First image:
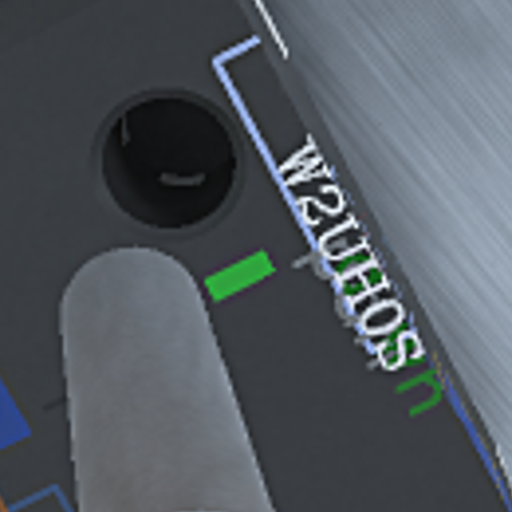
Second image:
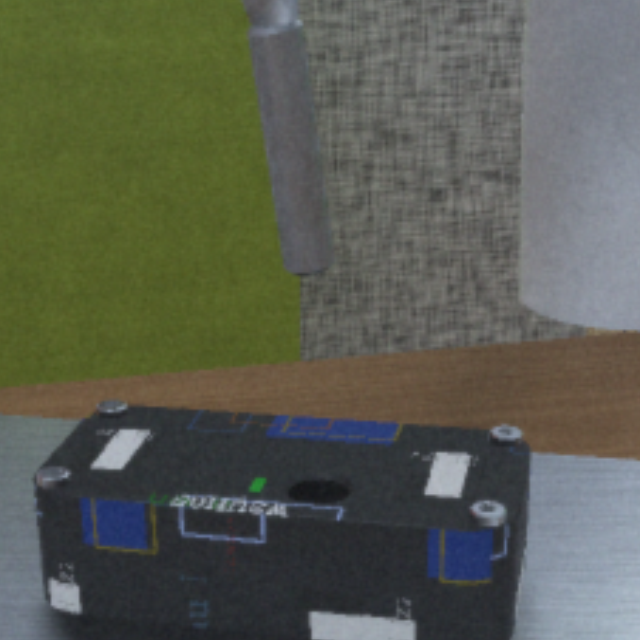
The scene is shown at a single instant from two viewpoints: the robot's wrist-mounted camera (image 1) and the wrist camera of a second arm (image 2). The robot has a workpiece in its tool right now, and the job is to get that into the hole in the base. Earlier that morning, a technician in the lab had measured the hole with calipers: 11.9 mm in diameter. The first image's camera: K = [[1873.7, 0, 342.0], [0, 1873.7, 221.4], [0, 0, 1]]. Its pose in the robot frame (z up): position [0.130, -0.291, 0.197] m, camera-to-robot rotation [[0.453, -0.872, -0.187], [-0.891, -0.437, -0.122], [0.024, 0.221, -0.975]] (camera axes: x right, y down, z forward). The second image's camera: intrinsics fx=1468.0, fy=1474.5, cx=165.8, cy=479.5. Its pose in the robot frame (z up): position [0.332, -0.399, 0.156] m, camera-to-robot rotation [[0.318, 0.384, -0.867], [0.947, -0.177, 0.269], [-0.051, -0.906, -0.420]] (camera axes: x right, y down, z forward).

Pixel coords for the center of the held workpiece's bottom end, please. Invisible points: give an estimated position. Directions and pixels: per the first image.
(131, 311)
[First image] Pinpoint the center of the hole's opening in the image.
(168, 165)
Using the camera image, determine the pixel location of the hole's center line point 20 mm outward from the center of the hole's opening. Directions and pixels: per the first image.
(151, 215)
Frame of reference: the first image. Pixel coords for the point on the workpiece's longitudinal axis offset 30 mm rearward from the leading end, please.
(169, 491)
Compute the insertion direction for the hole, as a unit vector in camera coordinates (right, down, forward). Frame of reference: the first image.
[-0.02, -0.22, 0.97]
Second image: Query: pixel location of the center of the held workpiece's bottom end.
(310, 267)
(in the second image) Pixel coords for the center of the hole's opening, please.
(318, 487)
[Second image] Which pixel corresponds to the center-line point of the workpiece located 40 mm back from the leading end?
(277, 45)
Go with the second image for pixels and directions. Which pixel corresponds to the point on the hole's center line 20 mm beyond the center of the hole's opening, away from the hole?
(317, 390)
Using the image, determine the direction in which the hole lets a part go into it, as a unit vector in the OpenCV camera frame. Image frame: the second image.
[0.05, 0.91, 0.42]
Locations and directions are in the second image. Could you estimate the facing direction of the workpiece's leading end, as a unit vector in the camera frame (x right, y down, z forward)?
[0.18, 0.86, 0.48]
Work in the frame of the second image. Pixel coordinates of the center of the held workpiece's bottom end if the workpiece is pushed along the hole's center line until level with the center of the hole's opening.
(312, 487)
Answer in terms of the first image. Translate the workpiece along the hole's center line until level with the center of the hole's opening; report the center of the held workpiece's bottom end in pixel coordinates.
(173, 178)
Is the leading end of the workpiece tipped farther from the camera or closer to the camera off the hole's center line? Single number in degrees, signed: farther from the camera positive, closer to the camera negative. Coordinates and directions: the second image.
5
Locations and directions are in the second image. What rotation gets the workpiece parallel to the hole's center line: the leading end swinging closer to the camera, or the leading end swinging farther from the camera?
Closer
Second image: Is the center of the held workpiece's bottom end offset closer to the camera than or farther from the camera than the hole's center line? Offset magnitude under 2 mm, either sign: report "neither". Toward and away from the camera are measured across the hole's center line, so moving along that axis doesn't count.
neither
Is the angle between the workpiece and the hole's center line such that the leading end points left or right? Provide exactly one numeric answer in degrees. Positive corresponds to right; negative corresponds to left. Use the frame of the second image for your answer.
7
